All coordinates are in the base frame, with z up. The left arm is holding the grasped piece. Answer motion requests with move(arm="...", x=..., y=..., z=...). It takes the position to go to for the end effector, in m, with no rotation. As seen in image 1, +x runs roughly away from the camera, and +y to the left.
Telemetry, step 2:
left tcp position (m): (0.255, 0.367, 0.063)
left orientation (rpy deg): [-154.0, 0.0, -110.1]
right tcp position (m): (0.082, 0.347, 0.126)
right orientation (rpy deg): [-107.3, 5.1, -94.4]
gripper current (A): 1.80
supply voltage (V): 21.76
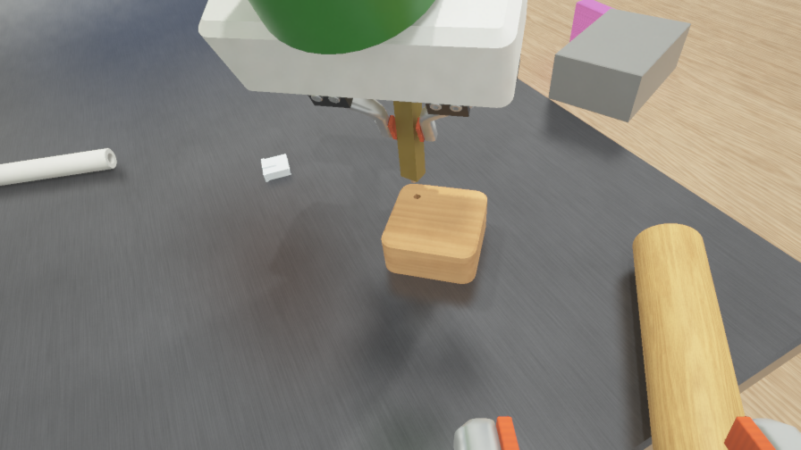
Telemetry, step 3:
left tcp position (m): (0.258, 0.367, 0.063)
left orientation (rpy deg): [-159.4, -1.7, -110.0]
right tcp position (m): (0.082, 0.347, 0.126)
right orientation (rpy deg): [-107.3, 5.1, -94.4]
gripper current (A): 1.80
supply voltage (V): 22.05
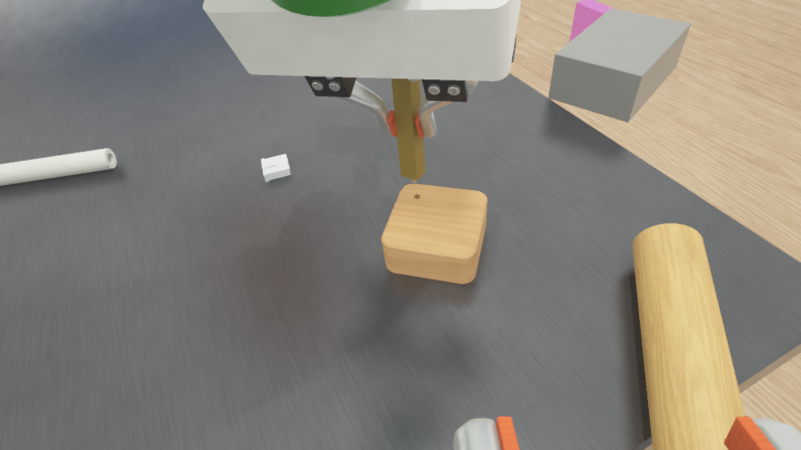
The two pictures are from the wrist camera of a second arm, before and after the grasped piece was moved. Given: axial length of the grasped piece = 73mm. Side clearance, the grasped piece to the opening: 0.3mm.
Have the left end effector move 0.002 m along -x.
move(arm="left", x=0.256, y=0.367, z=0.063)
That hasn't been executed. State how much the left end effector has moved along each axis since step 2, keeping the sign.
(0.003, 0.000, 0.000)
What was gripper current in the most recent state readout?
1.80 A
